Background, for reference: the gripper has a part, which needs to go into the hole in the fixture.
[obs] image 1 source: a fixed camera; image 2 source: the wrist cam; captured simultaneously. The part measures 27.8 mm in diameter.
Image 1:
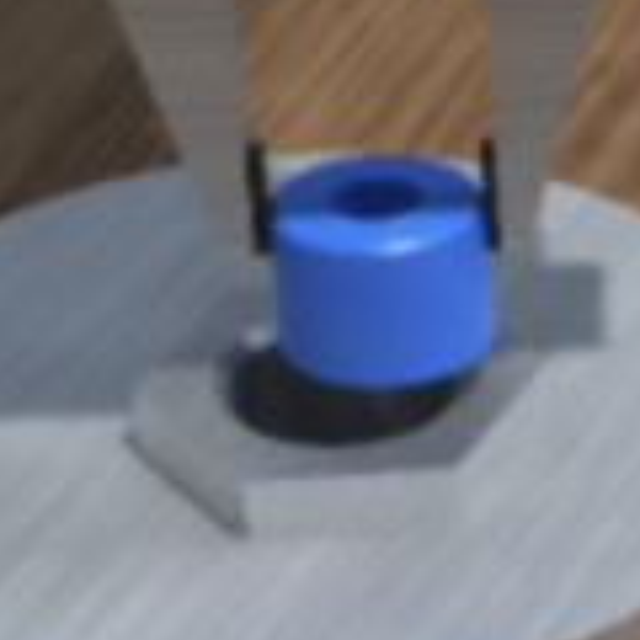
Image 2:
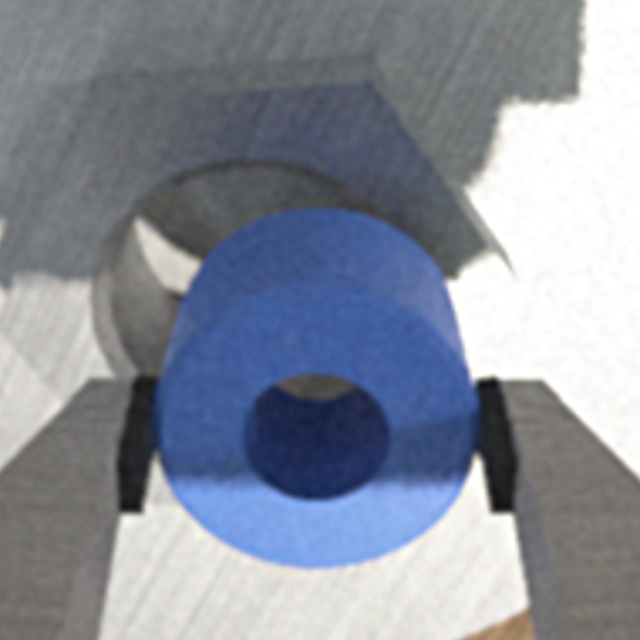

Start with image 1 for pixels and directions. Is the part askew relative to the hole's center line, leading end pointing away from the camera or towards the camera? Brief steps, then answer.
Leading end at (387, 335)
10 mm back along its center line: (381, 267)
If it were straight, that would be at (381, 270)
The difference has a component of 3.2 px away from the camera
At about 4.07 px/mm, that's 3.2 / 4.07 = 0.8 mm
Its tail end leans asin(0.8 / 10) = 5° that way, so its leading end points towards the camera
Answer: Towards
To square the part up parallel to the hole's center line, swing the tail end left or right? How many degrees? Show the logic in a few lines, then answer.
Leading end at (387, 335)
10 mm back along its center line: (381, 267)
If it were straight, that would be at (381, 270)
The difference has a component of 0.3 px left
At about 7.74 px/mm, that's 0.3 / 7.74 = 0.0 mm
Its tail end leans asin(0.0 / 10) = 0° that way
Answer: 0 degrees
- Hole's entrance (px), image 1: (341, 376)
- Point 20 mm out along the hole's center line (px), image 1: (329, 245)
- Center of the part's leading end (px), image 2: (318, 342)
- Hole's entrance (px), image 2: (253, 311)
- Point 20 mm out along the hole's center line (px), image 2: (244, 416)
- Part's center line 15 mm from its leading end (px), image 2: (316, 413)
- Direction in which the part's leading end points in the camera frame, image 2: [0.01, -0.22, 0.98]
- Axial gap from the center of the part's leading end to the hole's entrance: 6.2 mm
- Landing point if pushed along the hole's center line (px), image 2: (318, 312)
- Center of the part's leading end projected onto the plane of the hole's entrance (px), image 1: (390, 375)
